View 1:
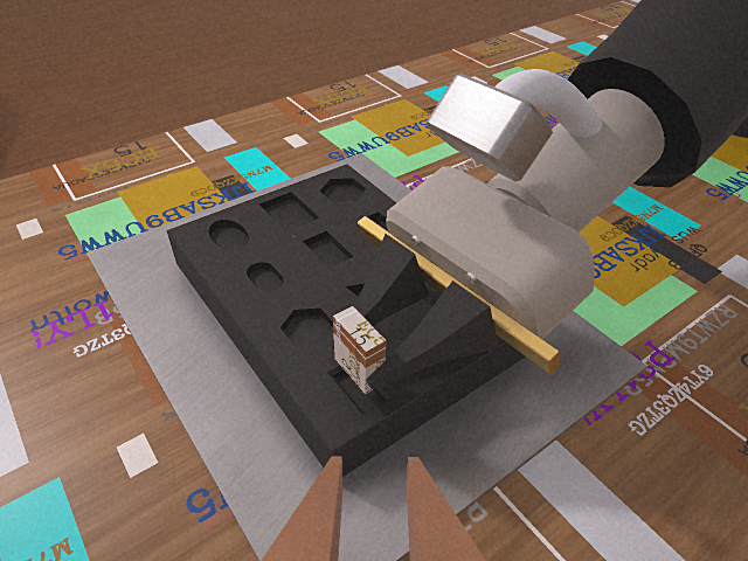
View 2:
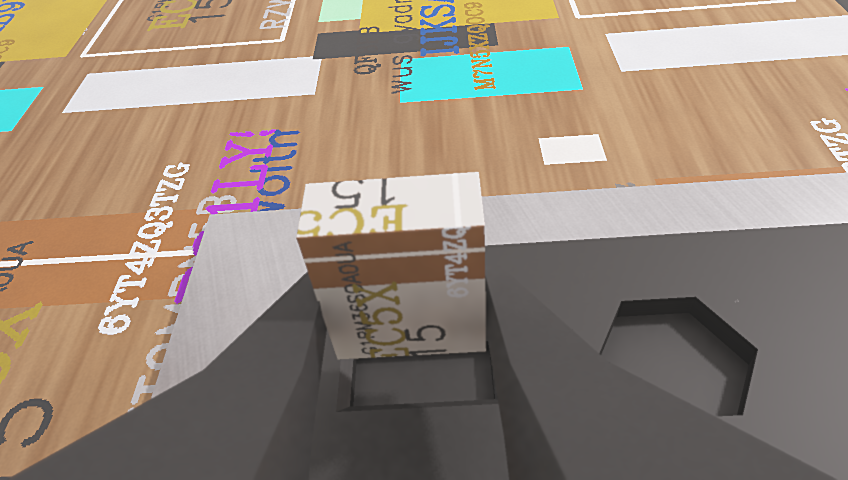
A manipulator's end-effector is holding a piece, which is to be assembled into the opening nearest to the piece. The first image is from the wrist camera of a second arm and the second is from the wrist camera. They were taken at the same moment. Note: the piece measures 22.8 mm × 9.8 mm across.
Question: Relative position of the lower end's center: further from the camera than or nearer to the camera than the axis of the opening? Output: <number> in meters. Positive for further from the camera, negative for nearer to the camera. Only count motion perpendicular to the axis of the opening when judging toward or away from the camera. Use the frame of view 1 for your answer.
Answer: -0.001
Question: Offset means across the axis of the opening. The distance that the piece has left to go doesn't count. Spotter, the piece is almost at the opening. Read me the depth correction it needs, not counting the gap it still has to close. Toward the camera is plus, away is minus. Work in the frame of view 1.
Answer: -1 mm
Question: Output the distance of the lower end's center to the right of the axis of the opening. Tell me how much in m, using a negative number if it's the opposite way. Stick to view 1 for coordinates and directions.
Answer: 0.000
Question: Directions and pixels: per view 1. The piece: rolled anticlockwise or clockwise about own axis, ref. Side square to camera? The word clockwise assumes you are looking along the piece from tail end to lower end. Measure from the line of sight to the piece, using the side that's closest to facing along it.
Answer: anticlockwise
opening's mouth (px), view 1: [359, 385]
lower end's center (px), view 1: [359, 371]
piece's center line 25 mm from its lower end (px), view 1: [359, 332]
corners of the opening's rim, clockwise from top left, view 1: [332, 373], [353, 361], [385, 397], [364, 410]
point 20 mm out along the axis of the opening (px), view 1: [358, 356]
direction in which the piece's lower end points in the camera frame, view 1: [-0.02, 0.72, 0.70]
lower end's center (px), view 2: [411, 329]
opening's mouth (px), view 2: [420, 367]
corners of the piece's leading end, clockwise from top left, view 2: [342, 308], [480, 300], [485, 351], [337, 359]
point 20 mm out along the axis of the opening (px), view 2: [409, 296]
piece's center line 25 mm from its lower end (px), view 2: [393, 218]
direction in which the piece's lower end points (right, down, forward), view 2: [0.08, 0.68, 0.73]
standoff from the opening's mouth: 0.011 m
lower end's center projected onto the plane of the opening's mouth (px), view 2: [417, 365]
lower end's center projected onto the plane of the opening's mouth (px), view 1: [359, 386]
